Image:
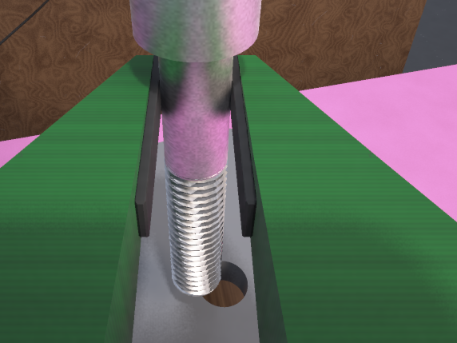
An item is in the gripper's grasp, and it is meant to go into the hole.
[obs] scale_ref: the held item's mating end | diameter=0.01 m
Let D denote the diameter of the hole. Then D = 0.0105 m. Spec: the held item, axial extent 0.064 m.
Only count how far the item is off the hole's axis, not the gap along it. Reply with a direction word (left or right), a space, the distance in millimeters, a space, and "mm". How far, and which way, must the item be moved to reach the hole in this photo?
right 5 mm
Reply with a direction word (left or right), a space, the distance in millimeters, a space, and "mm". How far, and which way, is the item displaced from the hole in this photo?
left 5 mm
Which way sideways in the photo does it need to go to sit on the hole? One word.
right
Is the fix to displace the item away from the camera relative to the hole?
Yes
